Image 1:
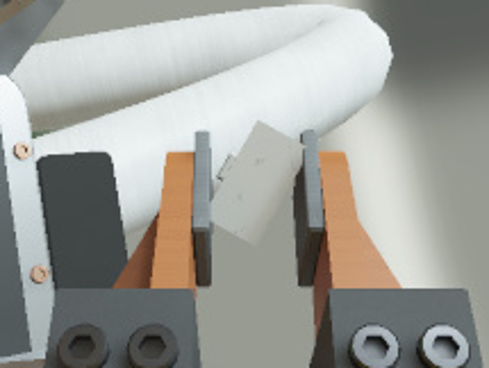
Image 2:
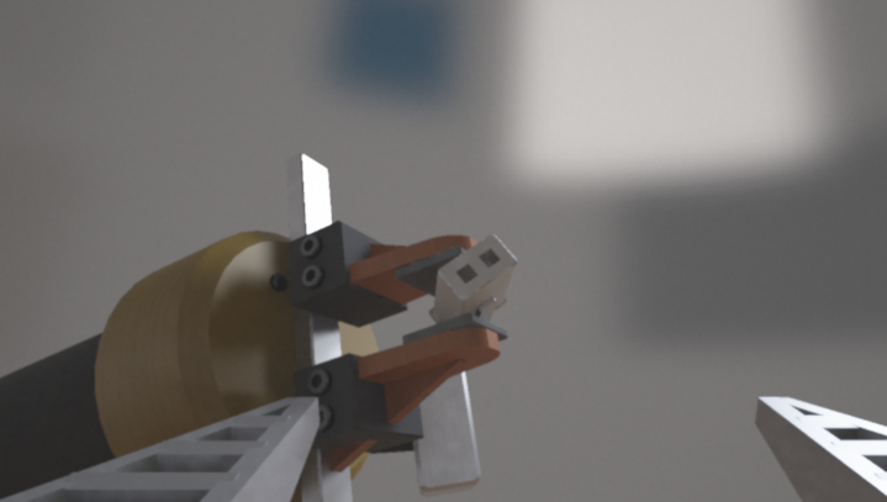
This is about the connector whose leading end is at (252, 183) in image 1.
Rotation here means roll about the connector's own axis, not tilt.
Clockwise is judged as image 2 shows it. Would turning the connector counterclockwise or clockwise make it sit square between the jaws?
clockwise
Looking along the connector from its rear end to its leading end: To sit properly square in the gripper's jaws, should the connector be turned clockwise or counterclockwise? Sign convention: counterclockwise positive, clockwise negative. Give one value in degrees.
29
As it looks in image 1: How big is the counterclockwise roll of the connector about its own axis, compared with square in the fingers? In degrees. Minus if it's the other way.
-29
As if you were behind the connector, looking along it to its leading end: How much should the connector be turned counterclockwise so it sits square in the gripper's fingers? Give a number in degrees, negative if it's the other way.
29
